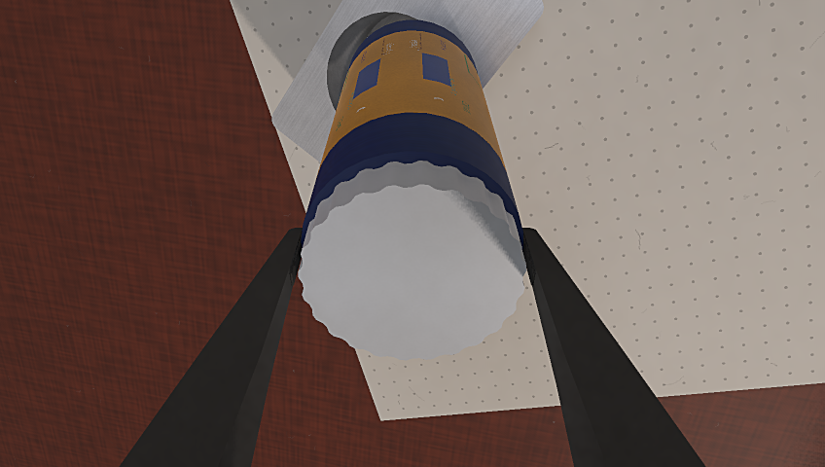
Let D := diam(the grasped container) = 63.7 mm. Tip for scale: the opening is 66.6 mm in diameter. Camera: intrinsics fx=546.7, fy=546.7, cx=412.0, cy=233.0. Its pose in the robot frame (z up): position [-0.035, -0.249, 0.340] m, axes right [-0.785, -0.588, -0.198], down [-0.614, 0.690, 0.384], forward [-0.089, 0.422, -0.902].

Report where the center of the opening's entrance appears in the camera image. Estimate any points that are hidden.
(389, 82)
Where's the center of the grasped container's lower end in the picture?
(412, 86)
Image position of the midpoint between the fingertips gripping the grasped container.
(412, 232)
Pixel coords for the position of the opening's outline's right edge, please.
(454, 84)
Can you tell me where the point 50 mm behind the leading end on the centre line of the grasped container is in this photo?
(412, 129)
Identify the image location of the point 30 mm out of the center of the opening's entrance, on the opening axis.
(373, 91)
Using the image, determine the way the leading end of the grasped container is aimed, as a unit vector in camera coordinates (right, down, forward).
[0.00, -0.57, 0.82]
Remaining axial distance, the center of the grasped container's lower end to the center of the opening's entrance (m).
0.0095 m
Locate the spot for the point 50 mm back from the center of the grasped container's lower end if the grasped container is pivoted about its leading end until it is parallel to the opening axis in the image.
(388, 104)
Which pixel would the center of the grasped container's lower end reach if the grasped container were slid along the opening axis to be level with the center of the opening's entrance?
(416, 84)
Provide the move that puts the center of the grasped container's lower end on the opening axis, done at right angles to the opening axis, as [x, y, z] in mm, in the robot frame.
[11.5, 8.1, 0.0]
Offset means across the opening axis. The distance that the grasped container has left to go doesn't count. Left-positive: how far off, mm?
-14.0 mm
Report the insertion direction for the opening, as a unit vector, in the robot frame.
[0.00, 0.00, -1.00]
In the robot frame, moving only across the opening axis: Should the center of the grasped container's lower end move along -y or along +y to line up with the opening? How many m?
+y, 0.0081 m
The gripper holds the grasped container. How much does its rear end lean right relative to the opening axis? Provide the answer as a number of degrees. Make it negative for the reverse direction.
+11.1
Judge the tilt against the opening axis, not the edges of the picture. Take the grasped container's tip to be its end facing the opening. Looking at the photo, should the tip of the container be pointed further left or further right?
It should be pointed further right.
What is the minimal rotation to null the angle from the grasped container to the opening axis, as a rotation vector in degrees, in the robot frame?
[3, 16, 0]
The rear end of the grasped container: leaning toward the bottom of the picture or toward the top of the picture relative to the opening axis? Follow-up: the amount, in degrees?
down, 12.0°
